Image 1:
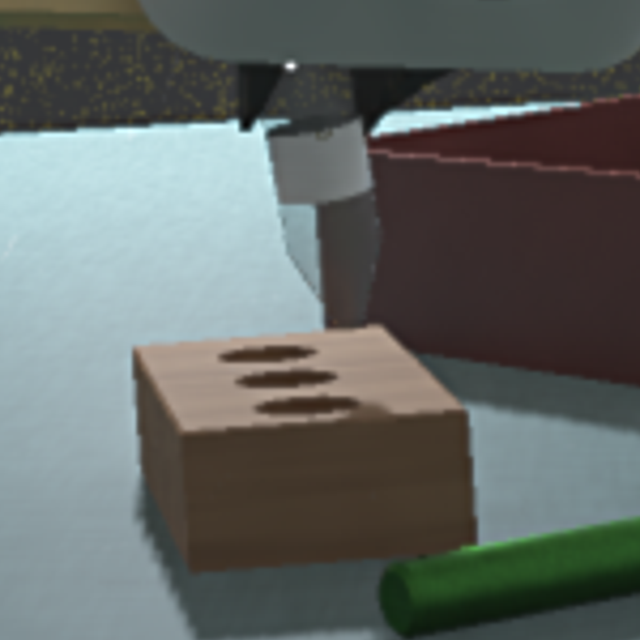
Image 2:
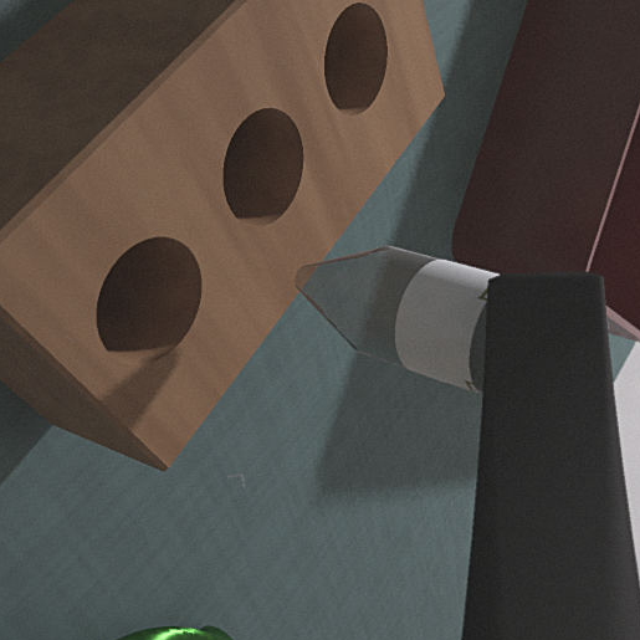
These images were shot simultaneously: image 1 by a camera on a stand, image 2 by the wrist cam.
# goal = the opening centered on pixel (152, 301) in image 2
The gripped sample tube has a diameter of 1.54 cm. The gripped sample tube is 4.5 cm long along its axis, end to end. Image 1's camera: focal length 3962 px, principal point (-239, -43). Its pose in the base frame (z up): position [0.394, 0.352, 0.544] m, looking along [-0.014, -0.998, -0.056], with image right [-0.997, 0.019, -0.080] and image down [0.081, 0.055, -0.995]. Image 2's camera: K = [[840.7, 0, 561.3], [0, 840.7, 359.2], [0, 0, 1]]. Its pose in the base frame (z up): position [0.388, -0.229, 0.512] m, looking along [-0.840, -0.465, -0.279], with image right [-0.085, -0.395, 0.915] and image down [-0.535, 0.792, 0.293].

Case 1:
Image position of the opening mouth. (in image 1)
(306, 405)
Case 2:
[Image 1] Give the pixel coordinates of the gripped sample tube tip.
(350, 327)
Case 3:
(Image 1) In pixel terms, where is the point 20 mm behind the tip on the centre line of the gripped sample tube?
(327, 207)
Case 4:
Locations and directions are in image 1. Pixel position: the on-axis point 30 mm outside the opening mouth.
(292, 216)
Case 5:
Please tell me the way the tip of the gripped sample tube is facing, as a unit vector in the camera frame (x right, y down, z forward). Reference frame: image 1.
[0.20, 0.97, 0.11]
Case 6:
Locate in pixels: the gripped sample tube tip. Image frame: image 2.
(304, 278)
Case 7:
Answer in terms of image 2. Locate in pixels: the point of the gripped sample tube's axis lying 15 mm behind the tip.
(387, 303)
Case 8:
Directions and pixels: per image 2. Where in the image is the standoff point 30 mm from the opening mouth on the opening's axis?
(350, 370)
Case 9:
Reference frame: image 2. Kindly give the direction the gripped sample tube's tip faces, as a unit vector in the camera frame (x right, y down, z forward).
[-0.88, -0.27, 0.40]
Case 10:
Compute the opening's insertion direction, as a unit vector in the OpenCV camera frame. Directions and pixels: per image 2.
[-0.91, -0.29, 0.28]
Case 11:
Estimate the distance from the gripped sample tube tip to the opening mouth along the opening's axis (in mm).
9
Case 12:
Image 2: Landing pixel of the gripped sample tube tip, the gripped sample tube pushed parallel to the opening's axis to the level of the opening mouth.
(252, 261)
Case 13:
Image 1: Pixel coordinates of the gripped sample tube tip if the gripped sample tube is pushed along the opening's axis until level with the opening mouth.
(354, 384)
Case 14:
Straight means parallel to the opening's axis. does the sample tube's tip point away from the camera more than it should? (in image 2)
yes
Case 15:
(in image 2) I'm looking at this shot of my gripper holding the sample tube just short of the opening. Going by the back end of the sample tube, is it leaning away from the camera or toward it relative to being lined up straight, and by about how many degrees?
Toward the camera, 7°
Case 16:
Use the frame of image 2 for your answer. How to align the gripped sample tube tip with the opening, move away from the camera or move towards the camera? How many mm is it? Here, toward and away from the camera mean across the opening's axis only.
16 mm towards
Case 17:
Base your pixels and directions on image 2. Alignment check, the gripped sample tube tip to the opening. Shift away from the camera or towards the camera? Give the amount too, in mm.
16 mm towards
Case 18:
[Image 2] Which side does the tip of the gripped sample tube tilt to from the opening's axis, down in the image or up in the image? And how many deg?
1 degree down
